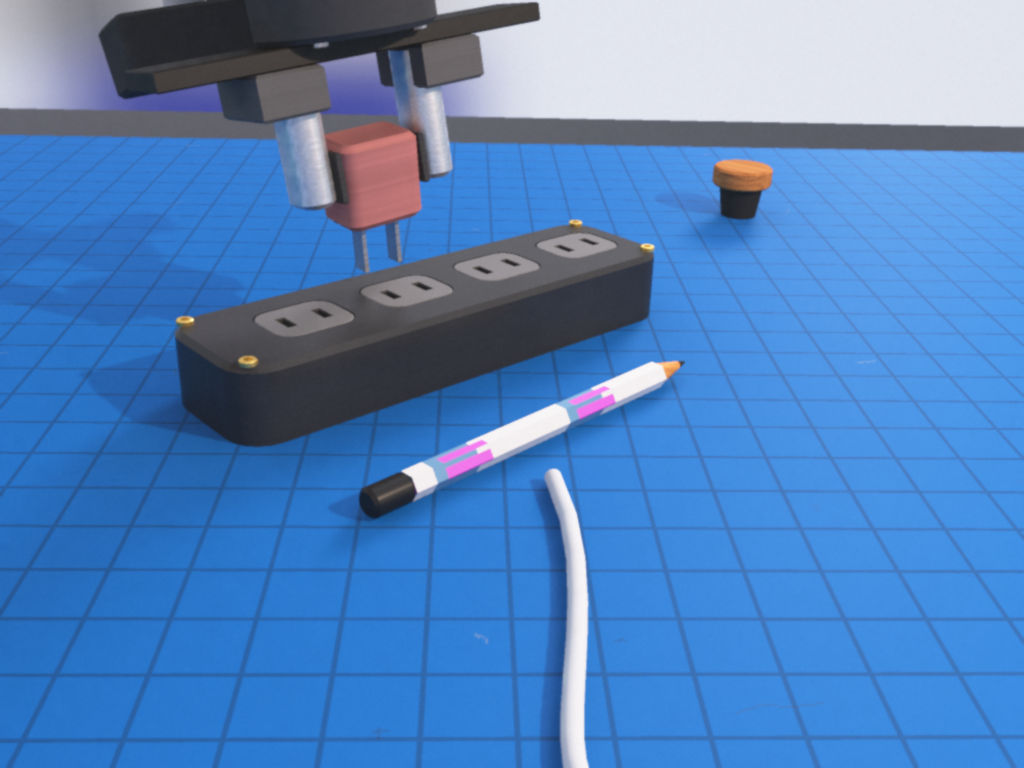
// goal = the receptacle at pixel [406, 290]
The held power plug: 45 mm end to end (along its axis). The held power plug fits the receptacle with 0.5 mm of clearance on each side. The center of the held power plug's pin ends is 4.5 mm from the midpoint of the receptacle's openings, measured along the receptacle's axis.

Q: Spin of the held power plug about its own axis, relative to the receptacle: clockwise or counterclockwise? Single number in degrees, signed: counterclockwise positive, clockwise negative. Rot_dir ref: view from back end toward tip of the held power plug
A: -4
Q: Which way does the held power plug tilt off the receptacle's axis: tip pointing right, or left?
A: right
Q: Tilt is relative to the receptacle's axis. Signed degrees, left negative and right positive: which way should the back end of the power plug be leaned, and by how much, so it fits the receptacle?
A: +4°
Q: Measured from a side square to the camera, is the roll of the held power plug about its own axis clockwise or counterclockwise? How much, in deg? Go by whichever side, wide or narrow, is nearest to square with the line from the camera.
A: counterclockwise, 30°
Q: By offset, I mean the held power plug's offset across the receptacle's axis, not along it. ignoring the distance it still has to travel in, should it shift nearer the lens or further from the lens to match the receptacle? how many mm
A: nearer the lens, 12 mm
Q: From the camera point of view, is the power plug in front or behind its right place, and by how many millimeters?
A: Behind, 12 mm
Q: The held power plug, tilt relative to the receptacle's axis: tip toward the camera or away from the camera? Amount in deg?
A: away, 3°
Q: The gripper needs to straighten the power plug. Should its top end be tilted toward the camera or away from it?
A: away
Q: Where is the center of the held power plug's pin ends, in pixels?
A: [379, 265]
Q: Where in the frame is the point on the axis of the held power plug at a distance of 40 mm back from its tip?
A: [367, 148]
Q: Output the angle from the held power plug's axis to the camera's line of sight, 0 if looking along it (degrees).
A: 68°
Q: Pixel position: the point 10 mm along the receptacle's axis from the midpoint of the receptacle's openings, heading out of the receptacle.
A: [406, 261]
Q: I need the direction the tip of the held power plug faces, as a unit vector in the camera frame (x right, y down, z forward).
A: [0.04, 0.88, 0.48]
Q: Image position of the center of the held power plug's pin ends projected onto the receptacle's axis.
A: [406, 277]
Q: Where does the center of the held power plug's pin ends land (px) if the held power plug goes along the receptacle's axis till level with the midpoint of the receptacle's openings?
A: [379, 278]
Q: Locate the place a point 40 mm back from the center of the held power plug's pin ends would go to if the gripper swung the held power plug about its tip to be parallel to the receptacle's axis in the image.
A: [376, 146]
